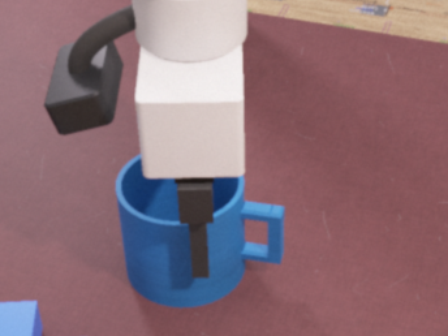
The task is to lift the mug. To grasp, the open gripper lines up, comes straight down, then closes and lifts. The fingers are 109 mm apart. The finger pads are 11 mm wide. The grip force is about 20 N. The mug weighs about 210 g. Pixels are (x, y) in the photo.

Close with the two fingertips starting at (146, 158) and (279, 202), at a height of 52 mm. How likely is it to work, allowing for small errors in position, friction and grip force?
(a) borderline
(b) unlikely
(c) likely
b
